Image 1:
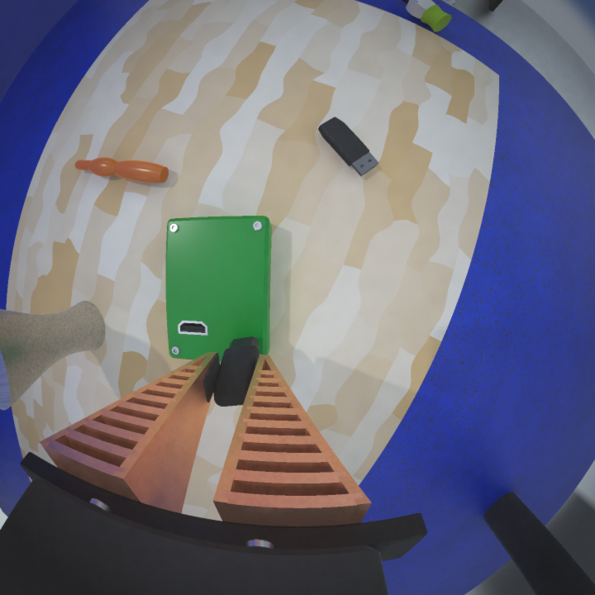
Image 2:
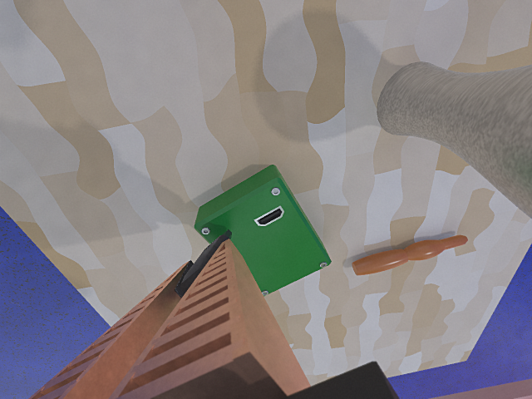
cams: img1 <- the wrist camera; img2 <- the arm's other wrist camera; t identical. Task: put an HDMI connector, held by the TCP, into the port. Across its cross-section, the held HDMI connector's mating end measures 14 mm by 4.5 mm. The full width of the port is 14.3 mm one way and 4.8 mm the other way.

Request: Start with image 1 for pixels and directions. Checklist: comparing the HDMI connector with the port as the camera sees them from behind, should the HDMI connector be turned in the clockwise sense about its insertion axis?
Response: Yes

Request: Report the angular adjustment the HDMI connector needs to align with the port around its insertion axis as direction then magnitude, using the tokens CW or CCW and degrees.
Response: CW 12

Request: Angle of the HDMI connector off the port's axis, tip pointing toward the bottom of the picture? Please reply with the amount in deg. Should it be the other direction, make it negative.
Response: -19

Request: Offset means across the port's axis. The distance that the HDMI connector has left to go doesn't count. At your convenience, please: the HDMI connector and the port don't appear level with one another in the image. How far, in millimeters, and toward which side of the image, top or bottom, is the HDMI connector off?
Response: Toward the bottom, 5.4 mm

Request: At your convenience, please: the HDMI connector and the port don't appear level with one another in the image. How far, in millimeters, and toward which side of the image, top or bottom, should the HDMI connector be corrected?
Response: Toward the top, 5.4 mm

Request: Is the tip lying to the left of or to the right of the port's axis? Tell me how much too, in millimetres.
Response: right, 27.8 mm

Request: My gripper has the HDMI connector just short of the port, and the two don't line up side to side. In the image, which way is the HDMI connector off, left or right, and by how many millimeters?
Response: Right, 27.8 mm
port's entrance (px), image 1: [192, 327]
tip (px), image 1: [244, 341]
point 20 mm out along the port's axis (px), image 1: [176, 337]
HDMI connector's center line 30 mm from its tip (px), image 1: [235, 384]
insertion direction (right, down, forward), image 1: [-0.03, -0.11, 0.99]
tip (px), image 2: [222, 239]
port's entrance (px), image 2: [270, 217]
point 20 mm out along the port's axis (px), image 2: [275, 241]
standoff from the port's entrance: 3.9 mm
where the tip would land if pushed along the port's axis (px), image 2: [222, 235]
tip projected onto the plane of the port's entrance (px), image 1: [245, 339]
